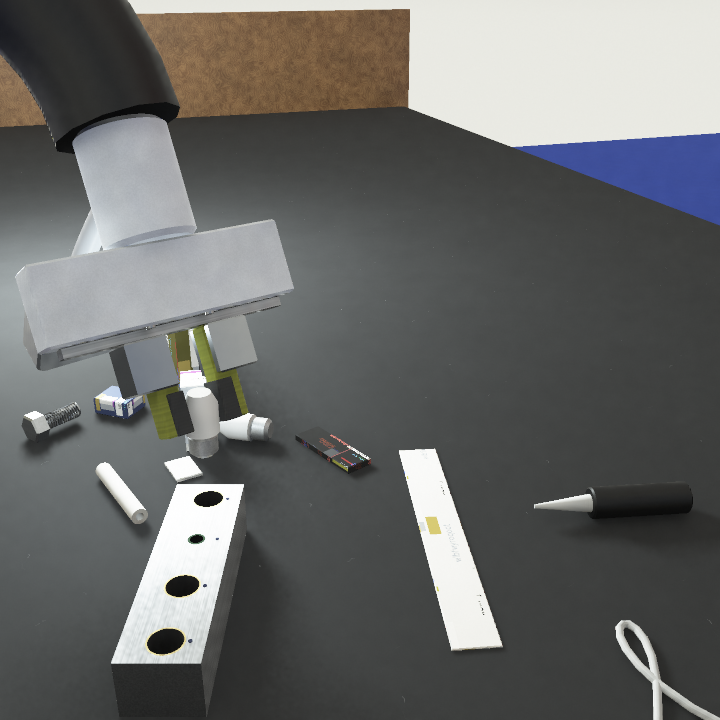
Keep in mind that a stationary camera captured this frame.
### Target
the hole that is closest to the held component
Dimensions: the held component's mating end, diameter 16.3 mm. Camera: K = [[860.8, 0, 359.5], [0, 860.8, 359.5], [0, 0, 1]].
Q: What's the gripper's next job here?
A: It's lined up and straight, so slide it straight in.
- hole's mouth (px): [208, 498]
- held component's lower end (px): [204, 453]
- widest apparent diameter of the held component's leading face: 21 px
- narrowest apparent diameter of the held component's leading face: 10 px
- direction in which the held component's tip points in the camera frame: [0.00, 0.91, 0.41]
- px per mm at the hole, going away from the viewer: 1.0
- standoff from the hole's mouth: 30.1 mm
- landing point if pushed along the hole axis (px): [208, 498]
